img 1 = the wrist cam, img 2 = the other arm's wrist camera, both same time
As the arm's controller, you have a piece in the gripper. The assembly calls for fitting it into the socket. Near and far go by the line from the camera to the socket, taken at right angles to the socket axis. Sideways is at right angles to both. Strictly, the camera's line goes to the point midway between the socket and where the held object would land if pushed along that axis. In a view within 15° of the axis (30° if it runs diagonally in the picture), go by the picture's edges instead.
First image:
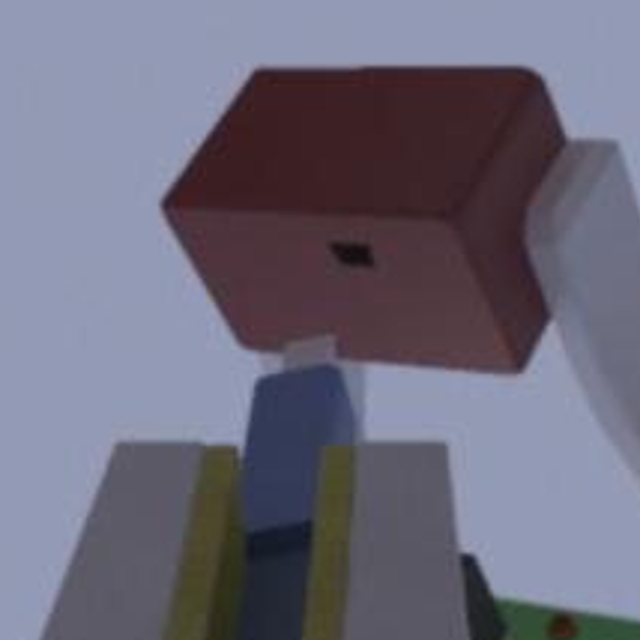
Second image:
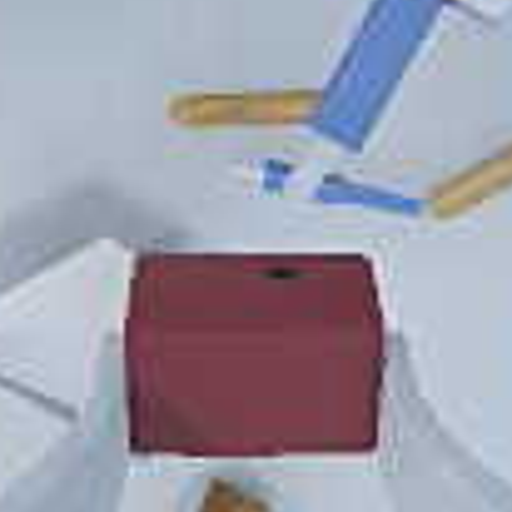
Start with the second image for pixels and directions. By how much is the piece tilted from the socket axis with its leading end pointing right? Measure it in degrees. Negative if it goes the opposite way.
-28
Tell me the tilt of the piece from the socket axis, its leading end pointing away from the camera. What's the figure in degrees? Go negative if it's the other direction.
-18
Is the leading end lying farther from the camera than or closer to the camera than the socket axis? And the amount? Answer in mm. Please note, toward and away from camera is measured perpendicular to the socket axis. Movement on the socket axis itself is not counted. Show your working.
The second image: leading end at [293, 201], socket at [282, 271]
The first image: leading end at [312, 350], socket at [353, 255]
Let g be the gap along the axis, d the offset away from the second image's camera, and s the offset to the right in the second image
s ≈ 1.3 mm
In the second image it looks 9.8 mm out along the axis: 0.86 g + 0.51 d = 9.8
In the first image it looks 9.4 mm out along the axis: 0.82 g - 0.44 d - 0.37 s = 9.4
Solving: g = 11.7 mm, d = -0.6 mm
Final answer: Closer, 0.6 mm
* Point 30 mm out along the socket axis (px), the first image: [204, 499]
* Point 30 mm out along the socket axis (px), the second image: [286, 77]
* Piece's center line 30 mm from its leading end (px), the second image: [401, 13]
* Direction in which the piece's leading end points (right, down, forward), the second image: [-0.49, 0.87, 0.09]
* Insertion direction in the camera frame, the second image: [0.00, 0.92, 0.39]
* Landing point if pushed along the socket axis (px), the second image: [291, 273]
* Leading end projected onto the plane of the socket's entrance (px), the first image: [367, 260]
